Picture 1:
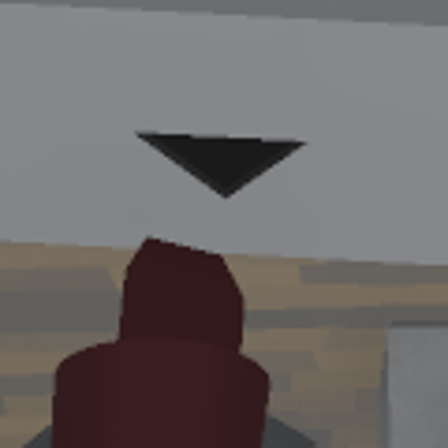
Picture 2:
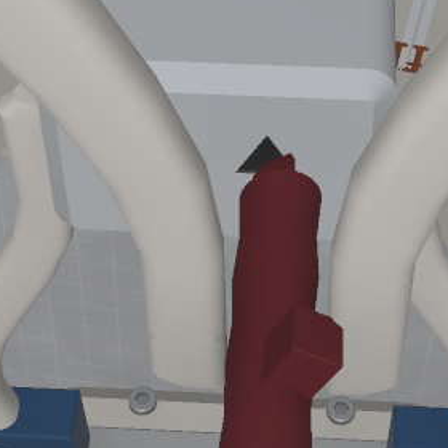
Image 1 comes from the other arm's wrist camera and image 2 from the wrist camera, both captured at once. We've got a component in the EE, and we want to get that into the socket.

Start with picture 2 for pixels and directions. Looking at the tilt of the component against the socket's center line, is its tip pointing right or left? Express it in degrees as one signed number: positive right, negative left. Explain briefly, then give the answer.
Tip at [282, 163]
30 mm back along its center line: [266, 420]
If it were straight, that would be at [266, 420]
The difference has a component of 0.0 px right
At about 11.89 px/mm, that's 0.0 / 11.89 = 0.0 mm
Its tail end leans asin(0.0 / 30) = 0° that way
So: 0
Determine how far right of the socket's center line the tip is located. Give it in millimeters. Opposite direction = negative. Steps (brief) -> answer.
Tip at [282, 163], socket at [266, 161]
Gap along the axis ≈ 2.7 mm
Pushed straight in, it lands at [283, 143]
Its miss has a component of 15.5 px right
Scale that way ≈ 9.95 px/mm
Offset = 15.5 / 9.95 = 1.6 mm
So: 1.6
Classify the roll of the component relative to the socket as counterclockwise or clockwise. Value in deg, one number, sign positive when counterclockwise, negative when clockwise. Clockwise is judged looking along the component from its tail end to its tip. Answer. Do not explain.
-27
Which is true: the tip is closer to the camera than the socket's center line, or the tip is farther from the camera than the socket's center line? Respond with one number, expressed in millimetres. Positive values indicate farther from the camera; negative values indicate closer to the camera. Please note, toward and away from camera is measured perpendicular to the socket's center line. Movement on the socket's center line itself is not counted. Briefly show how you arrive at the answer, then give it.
Picture 2: tip at [282, 163], socket at [266, 161]
Picture 1: tip at [174, 253], socket at [222, 158]
Let g be the gap along the axis, d the offset away from picture 2's camera, and s the offset to the right in picture 2
s ≈ 1.6 mm
In picture 2 it looks 0.1 mm out along the axis: 0.72 g + 0.69 d - 0.01 s = 0.1
In picture 1 it looks 3.6 mm out along the axis: 0.91 g - 0.41 d + 0.02 s = 3.6
Solving: g = 2.7 mm, d = -2.7 mm
So: -2.7
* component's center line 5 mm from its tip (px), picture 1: [161, 383]
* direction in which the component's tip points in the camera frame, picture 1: [0.06, -0.82, 0.57]
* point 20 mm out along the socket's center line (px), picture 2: [255, 318]
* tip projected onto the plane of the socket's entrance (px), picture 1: [180, 184]
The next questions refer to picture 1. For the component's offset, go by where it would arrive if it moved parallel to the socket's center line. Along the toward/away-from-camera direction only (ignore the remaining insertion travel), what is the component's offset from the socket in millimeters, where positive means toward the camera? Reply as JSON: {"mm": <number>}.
{"mm": -2.7}
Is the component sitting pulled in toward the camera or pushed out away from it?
Pushed out away from the camera, 2.7 mm.
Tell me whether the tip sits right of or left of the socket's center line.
left
